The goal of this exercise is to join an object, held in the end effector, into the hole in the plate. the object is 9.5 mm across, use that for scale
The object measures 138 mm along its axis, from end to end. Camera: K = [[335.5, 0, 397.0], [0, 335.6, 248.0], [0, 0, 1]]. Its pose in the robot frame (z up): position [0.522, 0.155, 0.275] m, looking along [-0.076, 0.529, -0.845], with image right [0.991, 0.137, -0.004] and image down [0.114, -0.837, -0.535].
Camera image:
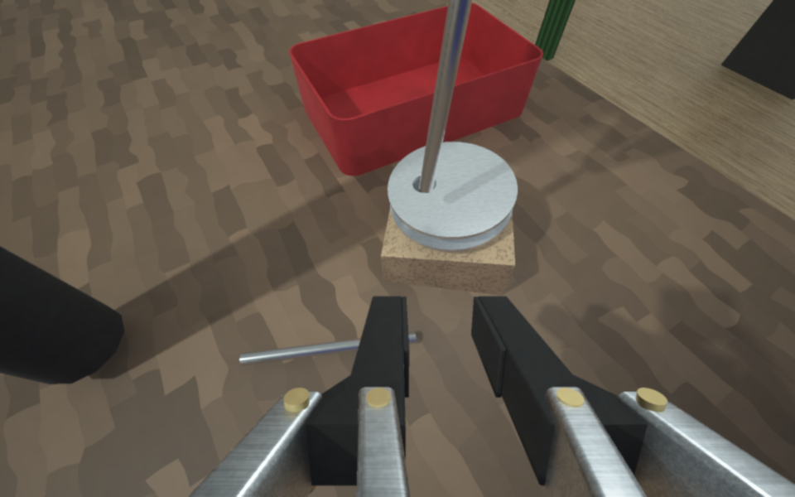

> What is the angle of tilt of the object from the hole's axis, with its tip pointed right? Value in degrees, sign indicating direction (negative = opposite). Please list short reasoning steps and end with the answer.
Tip at (426,188)
50 mm back along its center line: (438,122)
If it were straight, that would be at (423,125)
The difference has a component of 14.2 px right
At about 1.81 px/mm, that's 14.2 / 1.81 = 7.8 mm
Its tail end leans asin(7.8 / 50) = 9° that way, so its tip points left
Final answer: -9

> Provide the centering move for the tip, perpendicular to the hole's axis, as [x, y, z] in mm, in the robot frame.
[-4.7, 29.9, -0.4]

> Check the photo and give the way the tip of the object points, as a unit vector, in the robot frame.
[-0.06, -0.07, -1.00]

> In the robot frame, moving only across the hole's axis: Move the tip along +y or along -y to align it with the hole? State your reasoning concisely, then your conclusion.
Move right ≈ -1.1 mm, along [0.99, 0.12, 0.09]
Move farther from the camera ≈ 30.3 mm, along [-0.12, 0.99, -0.01]
y: -1.1 × 0.12 + 30.3 × 0.99 = 29.9 mm
Final answer: +y

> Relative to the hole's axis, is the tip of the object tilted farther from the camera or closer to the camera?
Closer

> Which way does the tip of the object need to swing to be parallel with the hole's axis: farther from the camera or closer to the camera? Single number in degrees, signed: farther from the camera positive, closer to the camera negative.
+3

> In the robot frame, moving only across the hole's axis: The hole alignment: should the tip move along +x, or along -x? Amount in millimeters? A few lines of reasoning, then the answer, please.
Move right ≈ -1.1 mm, along [0.99, 0.12, 0.09]
Move farther from the camera ≈ 30.3 mm, along [-0.12, 0.99, -0.01]
x: -1.1 × 0.99 + 30.3 × -0.12 = -4.7 mm
Final answer: -x, 4.7 mm

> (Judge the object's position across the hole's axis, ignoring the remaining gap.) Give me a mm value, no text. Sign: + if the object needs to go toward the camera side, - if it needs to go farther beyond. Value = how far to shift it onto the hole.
-30.3

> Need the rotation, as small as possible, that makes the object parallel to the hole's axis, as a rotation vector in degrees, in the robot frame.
[4, -9, 0]

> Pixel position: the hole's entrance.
(424,183)

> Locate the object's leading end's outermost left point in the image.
(419,187)

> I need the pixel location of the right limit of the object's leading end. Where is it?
(432,188)

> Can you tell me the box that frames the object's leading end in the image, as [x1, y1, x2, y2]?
[419, 183, 432, 193]

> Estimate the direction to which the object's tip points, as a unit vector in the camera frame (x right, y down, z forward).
[-0.06, 0.58, 0.81]

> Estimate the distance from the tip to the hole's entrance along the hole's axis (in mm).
27.5 mm

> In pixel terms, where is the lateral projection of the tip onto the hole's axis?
(423,157)
